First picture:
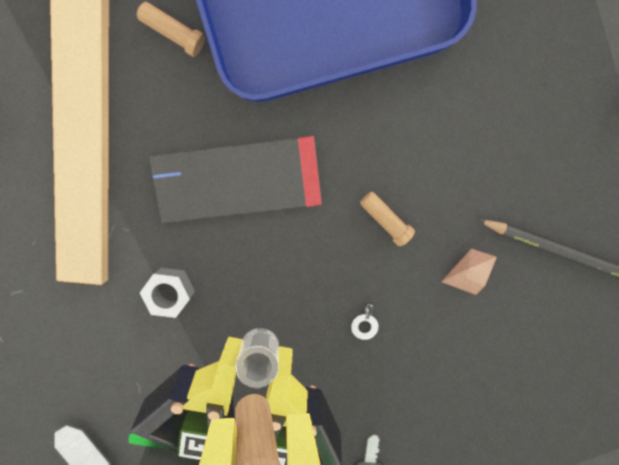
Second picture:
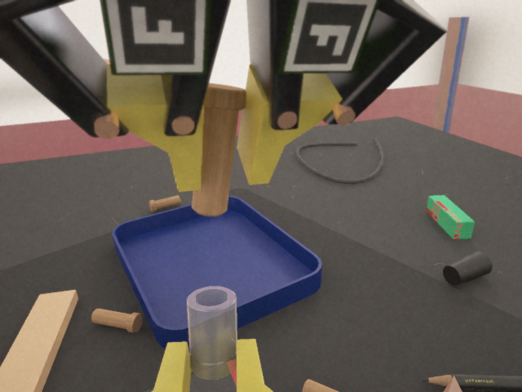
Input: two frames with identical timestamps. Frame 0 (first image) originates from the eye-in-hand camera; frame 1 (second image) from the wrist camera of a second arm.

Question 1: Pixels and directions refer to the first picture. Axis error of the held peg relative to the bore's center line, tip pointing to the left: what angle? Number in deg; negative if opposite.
8
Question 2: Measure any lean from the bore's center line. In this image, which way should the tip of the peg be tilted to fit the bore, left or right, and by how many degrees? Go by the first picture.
Right, 8 degrees
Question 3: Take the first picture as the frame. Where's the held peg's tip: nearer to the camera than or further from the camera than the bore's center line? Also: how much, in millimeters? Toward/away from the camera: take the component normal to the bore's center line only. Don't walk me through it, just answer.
Further, 2.0 mm
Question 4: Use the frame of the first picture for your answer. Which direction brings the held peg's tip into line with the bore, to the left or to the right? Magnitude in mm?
Left, 0.3 mm
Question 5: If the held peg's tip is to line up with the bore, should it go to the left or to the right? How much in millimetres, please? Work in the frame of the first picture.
Left, 0.3 mm
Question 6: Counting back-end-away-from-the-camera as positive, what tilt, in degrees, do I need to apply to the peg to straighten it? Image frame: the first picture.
-7 degrees
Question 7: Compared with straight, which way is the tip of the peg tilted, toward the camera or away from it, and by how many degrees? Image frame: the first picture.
Toward the camera, 7°
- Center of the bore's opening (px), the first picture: [257, 367]
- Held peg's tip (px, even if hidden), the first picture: [252, 408]
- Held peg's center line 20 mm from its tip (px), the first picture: [257, 453]
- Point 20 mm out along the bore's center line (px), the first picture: [254, 389]
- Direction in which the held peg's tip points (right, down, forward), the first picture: [-0.19, -0.18, 0.97]
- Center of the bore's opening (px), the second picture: [211, 297]
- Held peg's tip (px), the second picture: [209, 210]
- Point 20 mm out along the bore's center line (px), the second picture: [209, 237]
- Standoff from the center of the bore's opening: 29.1 mm
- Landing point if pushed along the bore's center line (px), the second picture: [212, 300]
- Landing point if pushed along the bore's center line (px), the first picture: [257, 372]
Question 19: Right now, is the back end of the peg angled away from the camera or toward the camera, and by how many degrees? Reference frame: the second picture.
Toward the camera, 7 degrees
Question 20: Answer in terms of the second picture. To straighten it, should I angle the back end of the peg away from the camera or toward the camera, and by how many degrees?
Away from the camera, 7 degrees
